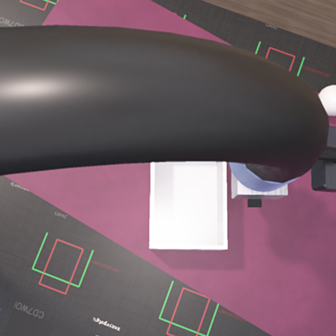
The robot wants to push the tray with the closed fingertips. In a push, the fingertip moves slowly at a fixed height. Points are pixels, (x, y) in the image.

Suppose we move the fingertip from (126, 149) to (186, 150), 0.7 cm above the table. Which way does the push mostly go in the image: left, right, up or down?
right

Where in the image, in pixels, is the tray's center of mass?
(186, 196)

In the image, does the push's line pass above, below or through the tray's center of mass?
Above it

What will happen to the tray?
It slides, and turns clockwise by about 30° (seen from above).
